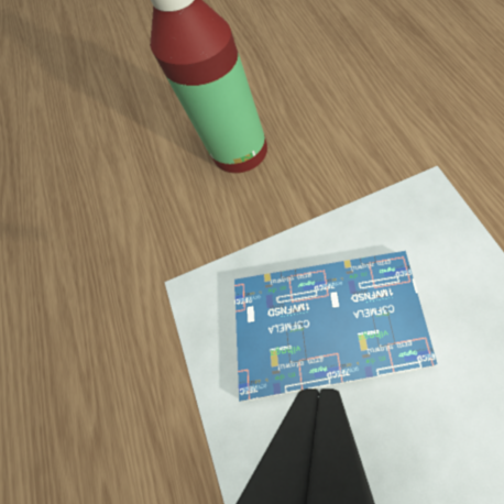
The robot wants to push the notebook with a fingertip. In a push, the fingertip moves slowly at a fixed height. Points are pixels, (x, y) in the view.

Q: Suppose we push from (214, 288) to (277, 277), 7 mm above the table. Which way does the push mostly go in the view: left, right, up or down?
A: right

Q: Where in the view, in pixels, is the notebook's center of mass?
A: (330, 321)

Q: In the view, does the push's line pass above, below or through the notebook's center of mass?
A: Above it

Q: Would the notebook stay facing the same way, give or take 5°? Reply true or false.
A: false
